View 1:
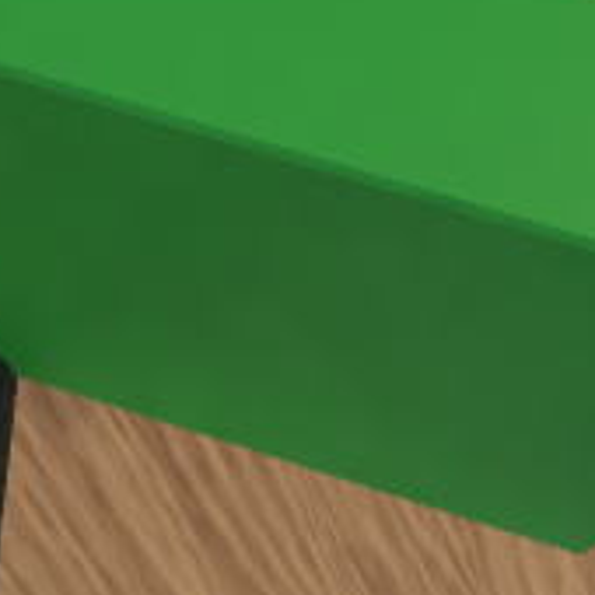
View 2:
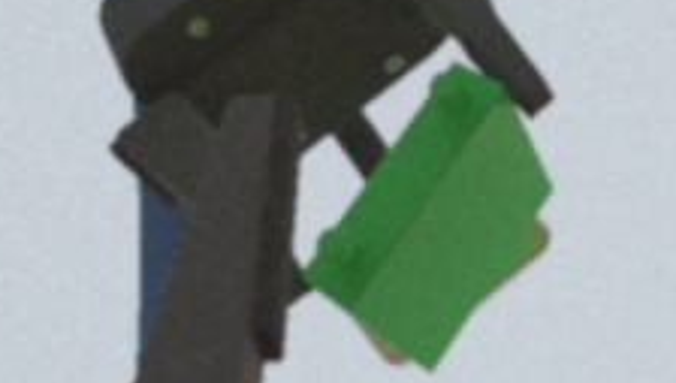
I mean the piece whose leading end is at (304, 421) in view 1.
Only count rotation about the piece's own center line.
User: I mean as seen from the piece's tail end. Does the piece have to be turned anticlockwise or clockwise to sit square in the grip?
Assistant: Anticlockwise

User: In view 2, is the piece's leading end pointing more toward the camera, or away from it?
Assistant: Toward

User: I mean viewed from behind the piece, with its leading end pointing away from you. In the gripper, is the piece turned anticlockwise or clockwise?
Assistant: Clockwise

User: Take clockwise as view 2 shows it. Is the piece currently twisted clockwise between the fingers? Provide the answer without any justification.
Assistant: No

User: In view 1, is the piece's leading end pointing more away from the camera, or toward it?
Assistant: Away

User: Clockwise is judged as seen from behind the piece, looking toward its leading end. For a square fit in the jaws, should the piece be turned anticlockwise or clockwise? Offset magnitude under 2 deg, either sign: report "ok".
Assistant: Anticlockwise
